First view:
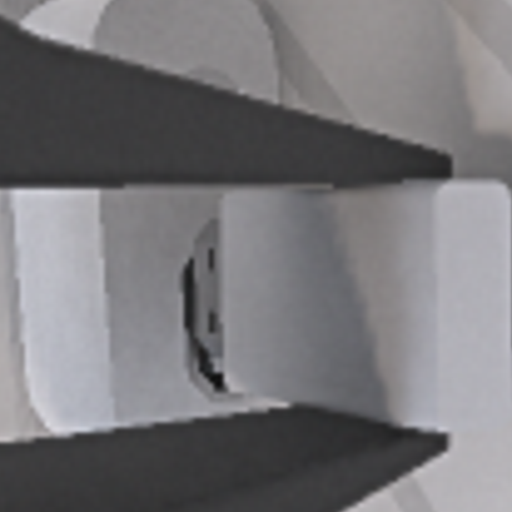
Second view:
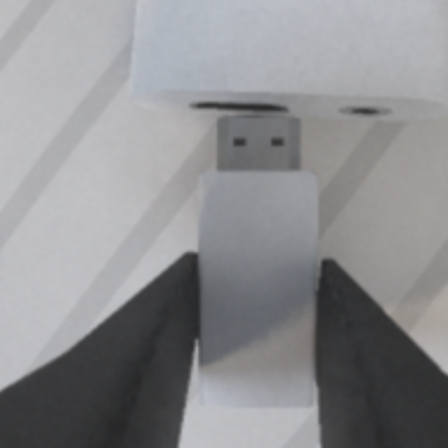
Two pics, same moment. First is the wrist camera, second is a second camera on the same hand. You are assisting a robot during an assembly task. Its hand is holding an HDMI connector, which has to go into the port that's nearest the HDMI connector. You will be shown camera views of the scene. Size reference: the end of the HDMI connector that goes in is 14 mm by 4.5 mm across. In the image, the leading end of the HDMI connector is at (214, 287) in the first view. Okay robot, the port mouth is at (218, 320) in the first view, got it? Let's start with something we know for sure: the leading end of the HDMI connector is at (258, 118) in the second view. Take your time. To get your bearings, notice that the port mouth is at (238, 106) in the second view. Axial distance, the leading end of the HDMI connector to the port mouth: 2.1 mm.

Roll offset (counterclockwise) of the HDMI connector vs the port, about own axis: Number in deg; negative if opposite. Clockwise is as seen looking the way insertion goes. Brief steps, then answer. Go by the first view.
Across its tip, its midline runs from (213, 219) to (216, 356)
Matched to the port, that would run from (209, 219) to (220, 355)
So it's rolled about 4° clockwise
Final answer: -4
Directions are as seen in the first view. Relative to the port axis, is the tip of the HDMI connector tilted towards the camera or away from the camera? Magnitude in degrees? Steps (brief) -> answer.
If it were straight, the HDMI connector would be seen about 23° from end-on
It's seen about 24° from end-on
Its tail end leans 24 - 23 = 1° away from the camera, so its tip points towards the camera
Final answer: 1° towards
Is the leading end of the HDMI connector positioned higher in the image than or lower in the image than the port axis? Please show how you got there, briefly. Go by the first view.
Tip at (214, 287), port at (218, 320)
Gap along the axis ≈ 2.1 mm
Pushed straight in, it lands at (206, 286)
Its miss has a component of 31.4 px up in the image
Scale that way ≈ 9.69 px/mm
Offset = 31.4 / 9.69 = 3.2 mm
Final answer: higher
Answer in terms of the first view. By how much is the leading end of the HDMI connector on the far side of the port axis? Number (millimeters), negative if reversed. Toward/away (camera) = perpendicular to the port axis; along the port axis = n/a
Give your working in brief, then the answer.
The first view: tip at (214, 287), port at (218, 320)
The second view: tip at (258, 118), port at (238, 106)
Let g be the gap along the axis, d the offset away from the first view's camera, and s the offset downward in the first view
s ≈ -3.2 mm
In the first view it looks -1.2 mm out along the axis: 0.39 g + 0.92 d + 0.02 s = -1.2
In the second view it looks 1.8 mm out along the axis: 0.98 g + 0.19 d - 0.04 s = 1.8
Solving: g = 2.1 mm, d = -2.1 mm
Final answer: -2.1
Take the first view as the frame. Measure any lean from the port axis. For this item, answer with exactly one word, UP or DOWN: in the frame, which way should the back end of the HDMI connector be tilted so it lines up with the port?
DOWN
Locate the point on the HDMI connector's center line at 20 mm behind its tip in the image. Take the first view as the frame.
(305, 294)
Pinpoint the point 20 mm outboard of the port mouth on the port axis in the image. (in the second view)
(231, 224)
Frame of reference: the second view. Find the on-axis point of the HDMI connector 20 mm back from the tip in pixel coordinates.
(258, 238)
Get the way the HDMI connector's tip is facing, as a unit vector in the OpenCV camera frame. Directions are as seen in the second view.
[0.01, -1.00, 0.09]
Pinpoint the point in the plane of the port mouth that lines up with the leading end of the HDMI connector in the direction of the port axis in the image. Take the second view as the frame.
(259, 105)
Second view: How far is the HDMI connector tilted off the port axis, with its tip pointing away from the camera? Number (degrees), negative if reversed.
-2
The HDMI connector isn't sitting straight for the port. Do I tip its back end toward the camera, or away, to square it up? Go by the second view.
Toward
